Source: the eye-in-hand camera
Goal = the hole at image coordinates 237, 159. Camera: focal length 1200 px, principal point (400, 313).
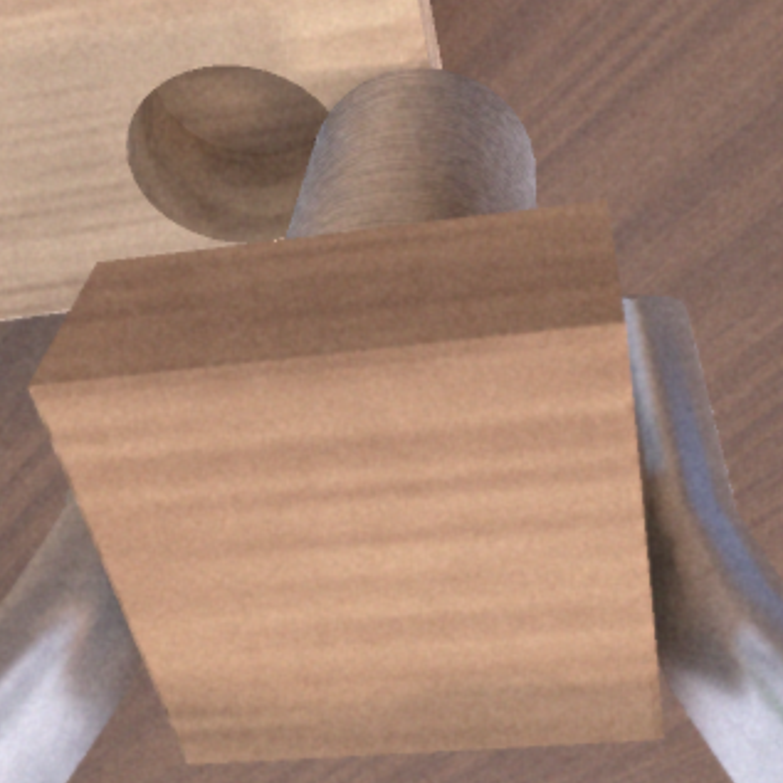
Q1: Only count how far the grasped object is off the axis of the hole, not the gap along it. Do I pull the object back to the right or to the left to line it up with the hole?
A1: left
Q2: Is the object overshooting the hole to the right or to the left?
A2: right
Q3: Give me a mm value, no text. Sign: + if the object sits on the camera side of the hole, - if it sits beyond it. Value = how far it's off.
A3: 2
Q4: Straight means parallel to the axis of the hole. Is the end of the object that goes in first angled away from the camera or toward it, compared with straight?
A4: away
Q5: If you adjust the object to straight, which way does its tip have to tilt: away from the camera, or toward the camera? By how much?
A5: Toward the camera, 11 degrees
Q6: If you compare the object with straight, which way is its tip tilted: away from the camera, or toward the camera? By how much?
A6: Away from the camera, 11 degrees
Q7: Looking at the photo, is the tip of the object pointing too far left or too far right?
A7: It's pointing too far right.
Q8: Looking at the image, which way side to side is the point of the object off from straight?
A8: Right
